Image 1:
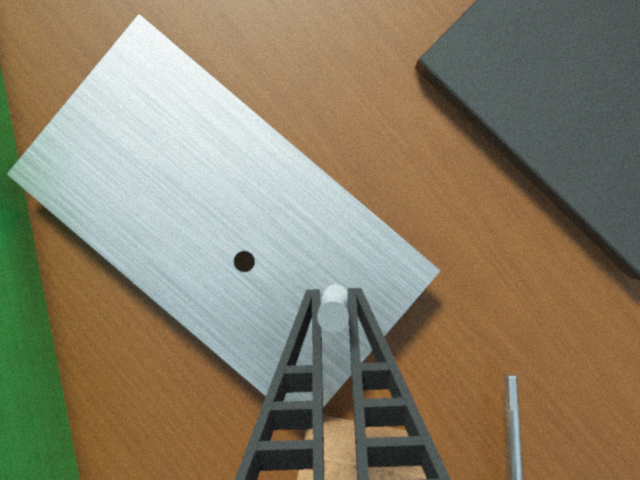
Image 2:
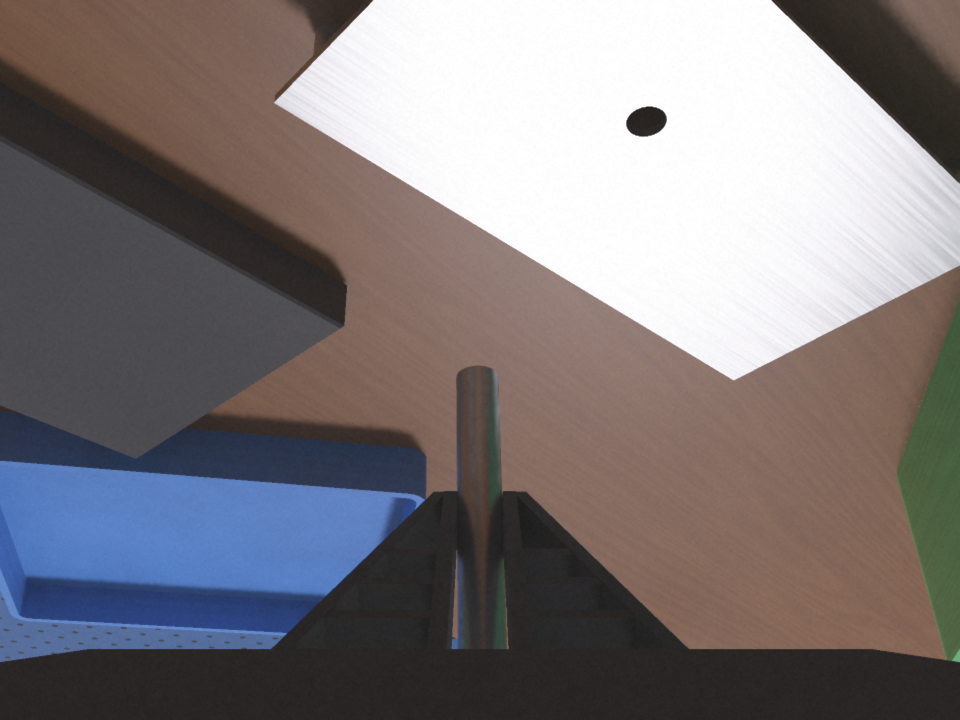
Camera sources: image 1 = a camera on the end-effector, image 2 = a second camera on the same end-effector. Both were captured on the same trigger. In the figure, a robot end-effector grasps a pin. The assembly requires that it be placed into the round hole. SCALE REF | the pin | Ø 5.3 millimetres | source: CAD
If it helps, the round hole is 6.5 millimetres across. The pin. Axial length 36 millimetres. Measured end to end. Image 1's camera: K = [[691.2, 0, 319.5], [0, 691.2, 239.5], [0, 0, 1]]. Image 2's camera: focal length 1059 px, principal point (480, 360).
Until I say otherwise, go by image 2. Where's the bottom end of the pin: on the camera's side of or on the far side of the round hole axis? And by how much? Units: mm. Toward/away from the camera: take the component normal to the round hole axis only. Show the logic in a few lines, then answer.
Leading end at (477, 377), round hole at (646, 121)
Gap along the axis ≈ 52.1 mm
Pushed straight in, it lands at (472, 92)
Its miss has a component of 48.3 px towards the camera
Scale that way ≈ 4.91 px/mm
Offset = 48.3 / 4.91 = 9.8 mm
Answer: camera's side, 9.8 mm

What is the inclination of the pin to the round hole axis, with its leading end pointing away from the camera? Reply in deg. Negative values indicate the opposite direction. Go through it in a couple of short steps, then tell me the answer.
If it were straight, the pin would be seen about 56° from end-on
It's seen about 56° from end-on
Its tail end leans 56 - 56 = 0°
Answer: 0
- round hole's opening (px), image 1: (244, 261)
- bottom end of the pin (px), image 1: (335, 296)
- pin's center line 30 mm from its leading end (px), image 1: (333, 312)
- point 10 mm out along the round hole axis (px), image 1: (239, 263)
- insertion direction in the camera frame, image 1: [0.03, -0.01, 1.00]
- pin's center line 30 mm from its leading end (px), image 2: (481, 608)
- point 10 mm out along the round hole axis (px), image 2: (653, 167)
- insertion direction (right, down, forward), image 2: [-0.02, -0.82, 0.57]
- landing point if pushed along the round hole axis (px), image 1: (337, 279)

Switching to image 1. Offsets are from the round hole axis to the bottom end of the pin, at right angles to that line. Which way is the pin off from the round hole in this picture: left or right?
right

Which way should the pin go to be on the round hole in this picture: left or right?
left
